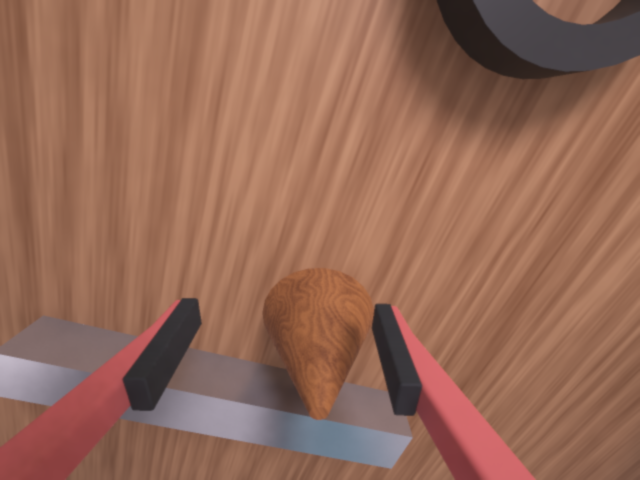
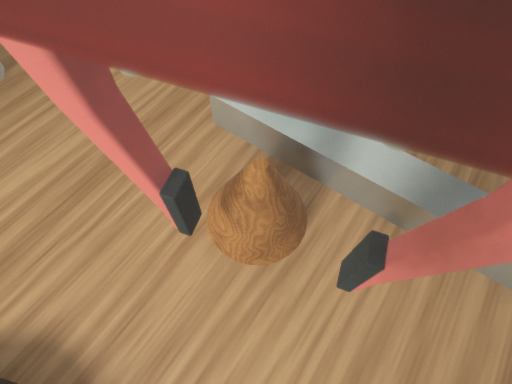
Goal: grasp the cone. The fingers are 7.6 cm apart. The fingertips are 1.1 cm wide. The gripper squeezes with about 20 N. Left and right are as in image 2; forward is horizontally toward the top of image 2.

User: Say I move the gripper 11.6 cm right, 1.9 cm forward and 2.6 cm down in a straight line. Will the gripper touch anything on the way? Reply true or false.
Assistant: true
